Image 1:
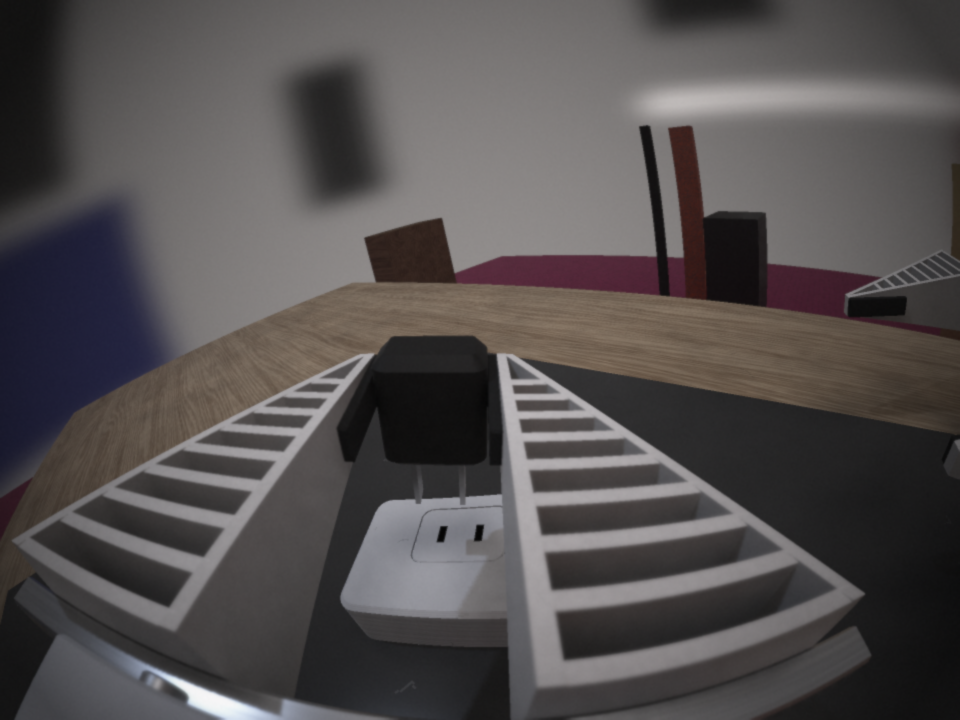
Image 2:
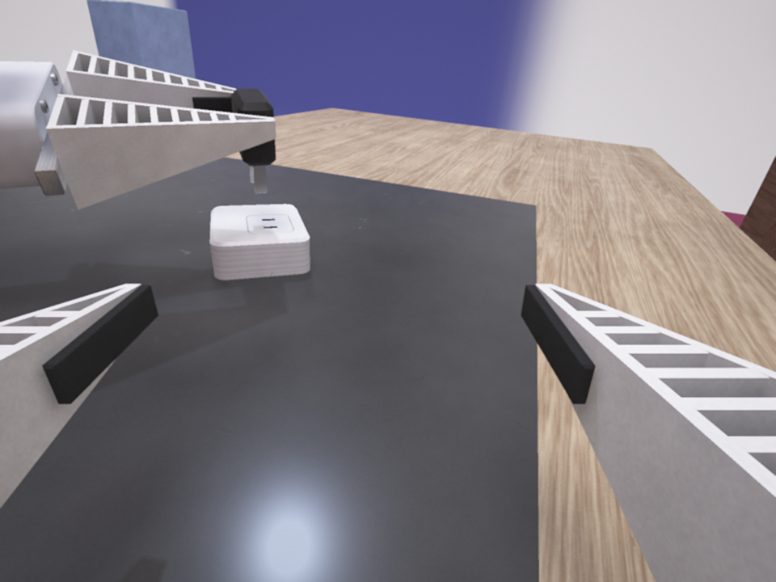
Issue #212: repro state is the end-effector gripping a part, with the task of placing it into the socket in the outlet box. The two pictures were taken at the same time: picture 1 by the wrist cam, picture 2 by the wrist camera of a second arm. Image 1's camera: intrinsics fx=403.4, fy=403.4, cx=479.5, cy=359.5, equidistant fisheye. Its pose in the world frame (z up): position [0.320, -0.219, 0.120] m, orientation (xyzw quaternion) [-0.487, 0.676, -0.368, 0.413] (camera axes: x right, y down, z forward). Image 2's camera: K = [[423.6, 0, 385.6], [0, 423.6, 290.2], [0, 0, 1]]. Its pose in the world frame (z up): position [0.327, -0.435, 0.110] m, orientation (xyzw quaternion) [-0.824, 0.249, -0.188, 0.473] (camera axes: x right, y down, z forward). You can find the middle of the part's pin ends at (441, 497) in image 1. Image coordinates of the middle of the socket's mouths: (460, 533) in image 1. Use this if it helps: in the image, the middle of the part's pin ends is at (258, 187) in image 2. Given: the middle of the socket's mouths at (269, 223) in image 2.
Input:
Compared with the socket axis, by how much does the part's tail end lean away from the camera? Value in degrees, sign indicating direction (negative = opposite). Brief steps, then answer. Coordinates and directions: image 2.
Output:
If it were straight, the part would be seen about 74° from end-on
It's seen about 63° from end-on
Its tail end leans 74 - 63 = 11° nearer to the camera, so its tip points further from the camera
Final answer: -11
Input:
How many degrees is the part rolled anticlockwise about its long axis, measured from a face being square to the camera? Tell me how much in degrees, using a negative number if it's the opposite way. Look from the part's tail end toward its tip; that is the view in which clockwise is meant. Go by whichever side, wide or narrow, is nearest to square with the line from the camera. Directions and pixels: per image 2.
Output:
+9
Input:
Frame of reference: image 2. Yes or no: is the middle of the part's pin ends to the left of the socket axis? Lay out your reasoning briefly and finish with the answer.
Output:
Tip at (258, 187), socket at (269, 223)
Gap along the axis ≈ 21.3 mm
Pushed straight in, it lands at (261, 223)
Its miss has a component of 8.2 px to the left
Scale that way ≈ 1.79 px/mm
Offset = 8.2 / 1.79 = 4.6 mm
Final answer: yes
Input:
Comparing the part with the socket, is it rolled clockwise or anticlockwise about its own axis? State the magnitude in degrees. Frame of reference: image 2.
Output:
anticlockwise, 6 degrees
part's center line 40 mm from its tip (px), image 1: (432, 377)
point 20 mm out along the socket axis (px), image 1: (445, 490)
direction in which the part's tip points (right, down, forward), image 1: [0.00, 0.90, 0.43]
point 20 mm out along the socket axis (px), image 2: (267, 189)
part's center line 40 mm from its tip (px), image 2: (252, 113)
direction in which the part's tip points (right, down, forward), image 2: [-0.12, 0.76, 0.64]
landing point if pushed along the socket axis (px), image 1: (458, 543)
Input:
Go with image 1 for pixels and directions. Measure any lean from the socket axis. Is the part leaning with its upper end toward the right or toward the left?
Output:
Its upper end is leaning toward the right.
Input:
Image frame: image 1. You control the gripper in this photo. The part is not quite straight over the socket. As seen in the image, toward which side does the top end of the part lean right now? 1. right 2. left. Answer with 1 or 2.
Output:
1
